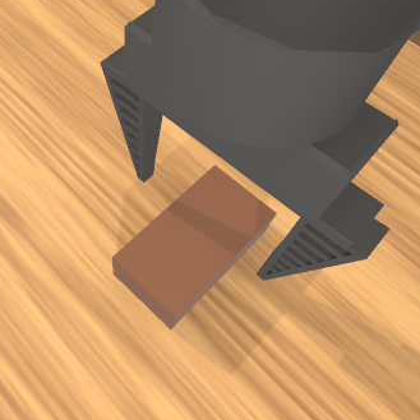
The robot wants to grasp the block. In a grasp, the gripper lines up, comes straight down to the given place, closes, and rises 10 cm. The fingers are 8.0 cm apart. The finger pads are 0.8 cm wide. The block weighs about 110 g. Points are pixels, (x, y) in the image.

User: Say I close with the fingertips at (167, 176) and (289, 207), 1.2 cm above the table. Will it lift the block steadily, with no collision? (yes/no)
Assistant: no
